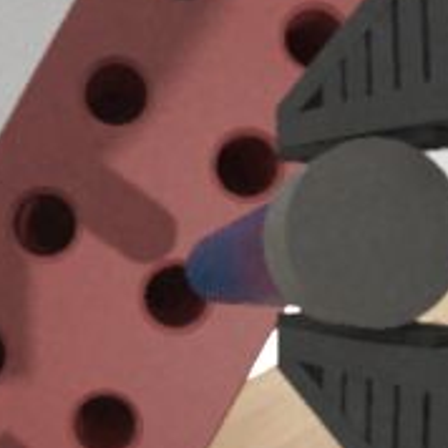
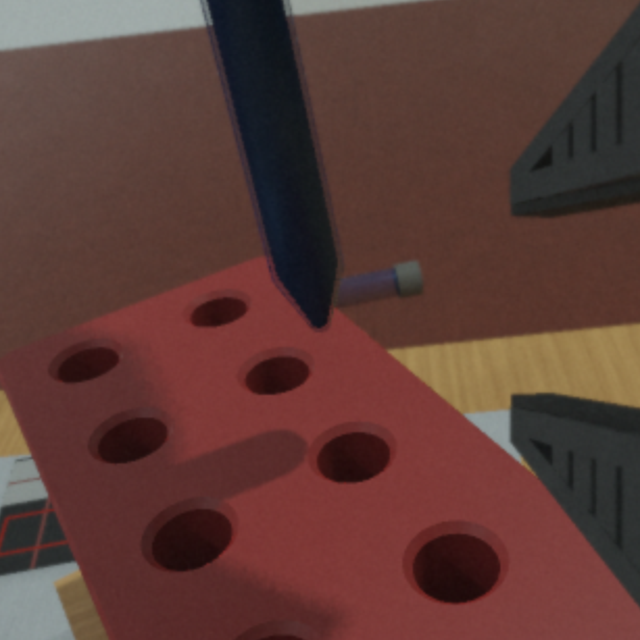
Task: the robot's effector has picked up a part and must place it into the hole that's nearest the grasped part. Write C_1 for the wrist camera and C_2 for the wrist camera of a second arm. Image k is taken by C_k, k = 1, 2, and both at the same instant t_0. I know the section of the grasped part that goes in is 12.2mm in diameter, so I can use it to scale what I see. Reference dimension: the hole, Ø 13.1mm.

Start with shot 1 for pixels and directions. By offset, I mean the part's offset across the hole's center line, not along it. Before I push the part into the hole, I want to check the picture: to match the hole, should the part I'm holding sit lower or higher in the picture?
lower
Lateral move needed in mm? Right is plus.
-5.7 mm
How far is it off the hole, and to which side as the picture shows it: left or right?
5.7 mm to the right
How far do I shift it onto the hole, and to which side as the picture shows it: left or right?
5.7 mm to the left
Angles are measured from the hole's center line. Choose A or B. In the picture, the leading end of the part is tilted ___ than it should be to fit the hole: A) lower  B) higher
A
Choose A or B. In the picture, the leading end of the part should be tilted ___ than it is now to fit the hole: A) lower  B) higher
B
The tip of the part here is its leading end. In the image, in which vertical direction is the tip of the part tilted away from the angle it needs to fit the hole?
Down
